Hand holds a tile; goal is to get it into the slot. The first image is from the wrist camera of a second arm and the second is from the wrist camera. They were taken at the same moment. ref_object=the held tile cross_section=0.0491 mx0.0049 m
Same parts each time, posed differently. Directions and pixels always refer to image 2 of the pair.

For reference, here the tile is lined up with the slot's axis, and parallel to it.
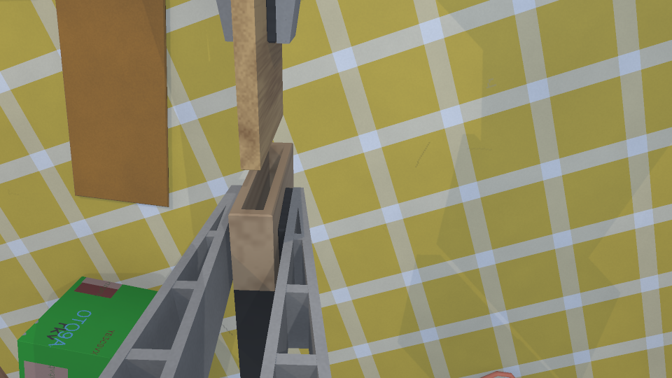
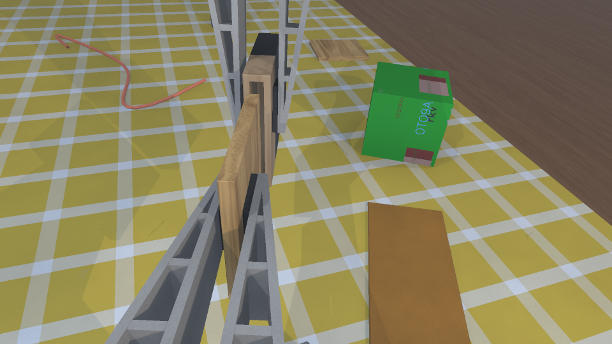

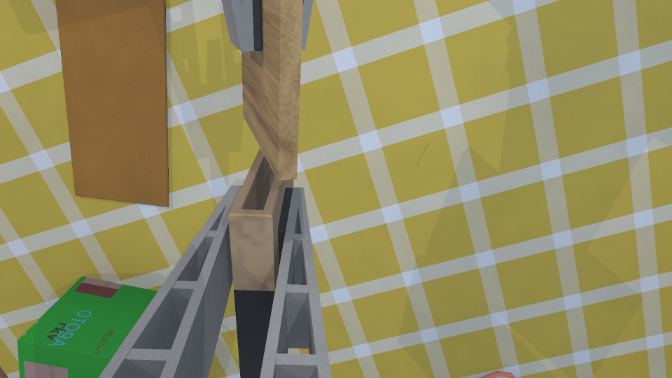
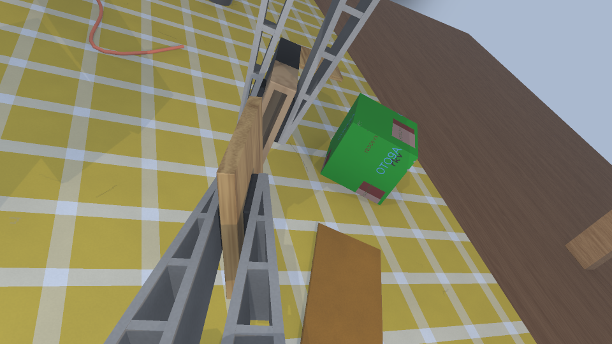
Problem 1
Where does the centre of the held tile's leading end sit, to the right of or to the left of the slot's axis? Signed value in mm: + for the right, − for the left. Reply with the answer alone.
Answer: -0.2
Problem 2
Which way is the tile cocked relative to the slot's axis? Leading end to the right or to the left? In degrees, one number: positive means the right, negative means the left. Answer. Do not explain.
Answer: 2
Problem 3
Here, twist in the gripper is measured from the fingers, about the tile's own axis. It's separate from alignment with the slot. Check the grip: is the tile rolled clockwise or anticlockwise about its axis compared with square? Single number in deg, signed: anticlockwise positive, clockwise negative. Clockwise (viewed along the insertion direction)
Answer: 0
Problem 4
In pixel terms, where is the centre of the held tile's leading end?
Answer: (256, 152)
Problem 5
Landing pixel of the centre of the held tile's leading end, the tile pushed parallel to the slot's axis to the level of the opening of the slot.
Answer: (259, 140)
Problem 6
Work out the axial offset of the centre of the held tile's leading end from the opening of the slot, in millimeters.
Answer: 9.1

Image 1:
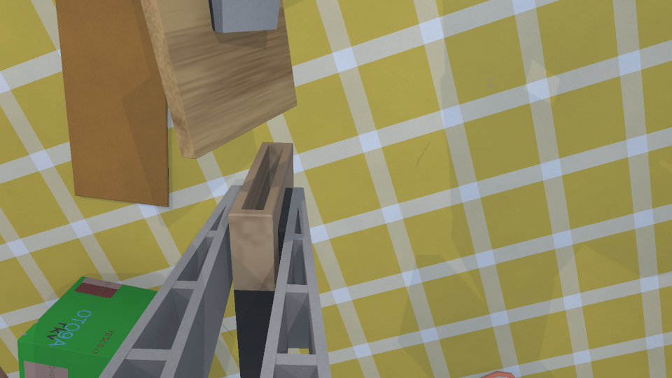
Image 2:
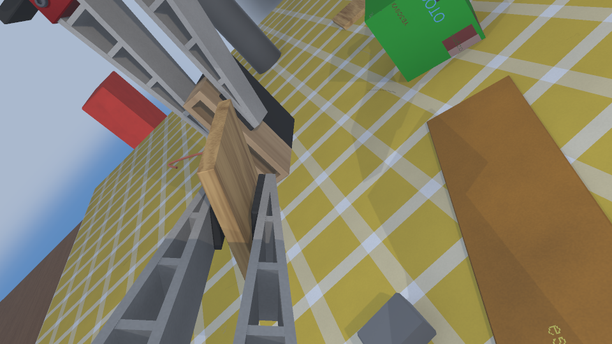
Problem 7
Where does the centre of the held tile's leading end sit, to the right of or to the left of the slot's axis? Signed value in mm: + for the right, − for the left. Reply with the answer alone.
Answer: 4.0
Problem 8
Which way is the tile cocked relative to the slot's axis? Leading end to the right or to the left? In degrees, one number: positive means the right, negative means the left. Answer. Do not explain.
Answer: -4
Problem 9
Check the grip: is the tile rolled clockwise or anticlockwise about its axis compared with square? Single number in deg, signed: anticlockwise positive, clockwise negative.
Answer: 17
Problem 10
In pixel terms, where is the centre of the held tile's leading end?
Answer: (244, 154)
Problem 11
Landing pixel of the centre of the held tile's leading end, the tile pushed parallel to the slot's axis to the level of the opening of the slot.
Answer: (249, 138)
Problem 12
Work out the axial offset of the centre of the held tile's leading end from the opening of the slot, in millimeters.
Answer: 13.4
